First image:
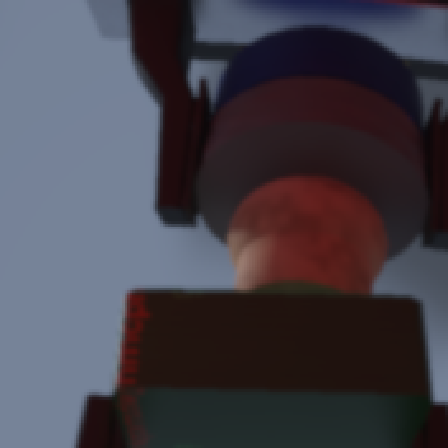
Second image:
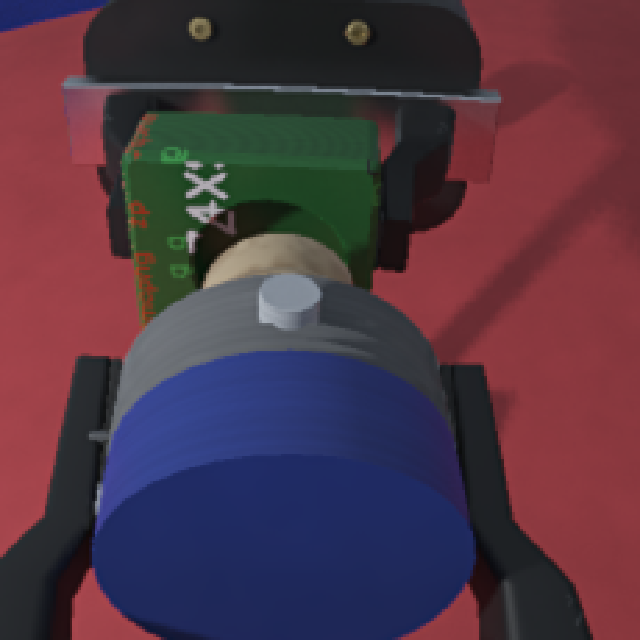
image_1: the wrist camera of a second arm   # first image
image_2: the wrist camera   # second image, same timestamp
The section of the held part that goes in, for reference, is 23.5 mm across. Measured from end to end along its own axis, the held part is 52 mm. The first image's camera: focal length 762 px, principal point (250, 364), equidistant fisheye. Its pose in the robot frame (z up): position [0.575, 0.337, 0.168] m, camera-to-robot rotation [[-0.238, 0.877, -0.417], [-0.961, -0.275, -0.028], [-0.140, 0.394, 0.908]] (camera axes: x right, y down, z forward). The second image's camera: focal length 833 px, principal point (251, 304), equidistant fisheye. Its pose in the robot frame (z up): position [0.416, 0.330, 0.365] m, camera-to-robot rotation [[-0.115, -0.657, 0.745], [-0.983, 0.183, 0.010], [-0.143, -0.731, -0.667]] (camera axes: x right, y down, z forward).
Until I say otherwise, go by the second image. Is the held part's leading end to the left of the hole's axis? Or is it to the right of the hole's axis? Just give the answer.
Right
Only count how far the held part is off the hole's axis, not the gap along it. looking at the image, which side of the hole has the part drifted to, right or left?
right
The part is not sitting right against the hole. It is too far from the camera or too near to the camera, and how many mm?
Too near to the camera, by 3 mm.
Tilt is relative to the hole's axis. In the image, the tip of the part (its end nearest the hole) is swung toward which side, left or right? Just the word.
left
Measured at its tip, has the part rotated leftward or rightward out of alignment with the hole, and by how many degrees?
Leftward, 6°
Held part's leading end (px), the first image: (300, 318)
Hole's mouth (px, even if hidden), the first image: (289, 360)
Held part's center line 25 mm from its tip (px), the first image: (311, 204)
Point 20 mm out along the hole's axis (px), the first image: (288, 258)
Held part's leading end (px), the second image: (278, 292)
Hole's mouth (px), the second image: (270, 270)
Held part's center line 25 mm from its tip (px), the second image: (280, 407)
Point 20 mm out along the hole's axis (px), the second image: (257, 347)
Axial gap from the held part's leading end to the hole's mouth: 1.0 cm
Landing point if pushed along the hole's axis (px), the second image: (283, 257)
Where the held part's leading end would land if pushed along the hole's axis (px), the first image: (301, 369)
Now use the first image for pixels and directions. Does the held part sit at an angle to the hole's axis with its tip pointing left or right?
Left
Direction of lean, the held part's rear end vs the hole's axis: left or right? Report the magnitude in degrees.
6° right
